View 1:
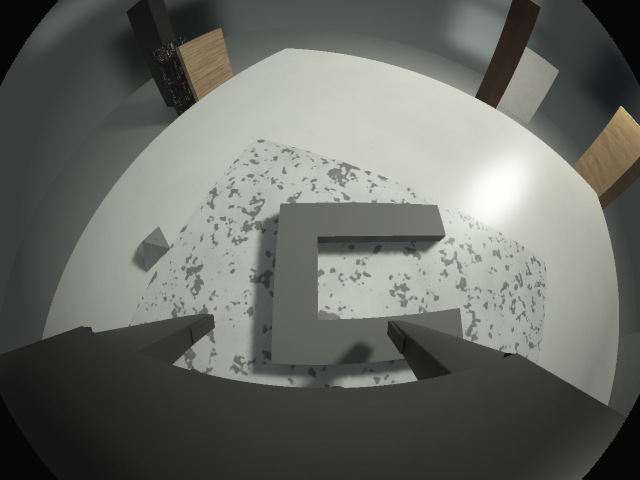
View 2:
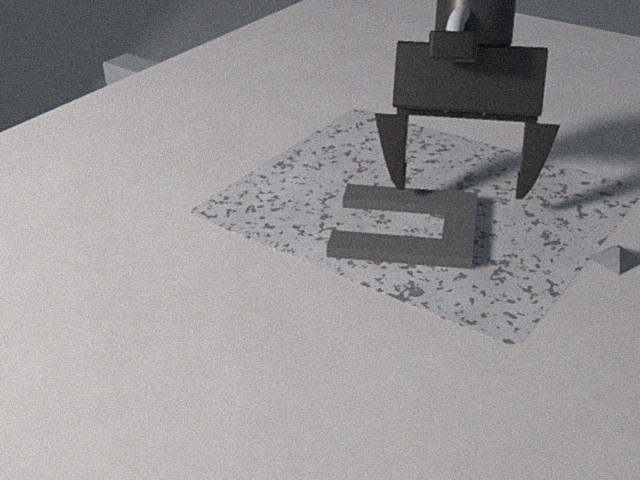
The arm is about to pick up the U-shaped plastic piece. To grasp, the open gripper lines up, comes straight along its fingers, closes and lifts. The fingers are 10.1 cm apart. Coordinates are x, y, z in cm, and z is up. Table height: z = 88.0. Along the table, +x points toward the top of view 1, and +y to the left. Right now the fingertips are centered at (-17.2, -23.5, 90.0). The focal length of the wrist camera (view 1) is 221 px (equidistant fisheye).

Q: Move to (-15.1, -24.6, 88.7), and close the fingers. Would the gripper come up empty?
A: No

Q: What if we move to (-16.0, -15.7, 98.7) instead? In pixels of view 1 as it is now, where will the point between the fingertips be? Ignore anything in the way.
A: (67, 242)

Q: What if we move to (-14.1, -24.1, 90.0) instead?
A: (307, 274)

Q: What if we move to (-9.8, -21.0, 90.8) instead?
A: (261, 206)

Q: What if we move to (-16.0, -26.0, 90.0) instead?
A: (340, 307)

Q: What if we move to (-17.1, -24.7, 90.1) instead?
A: (318, 325)
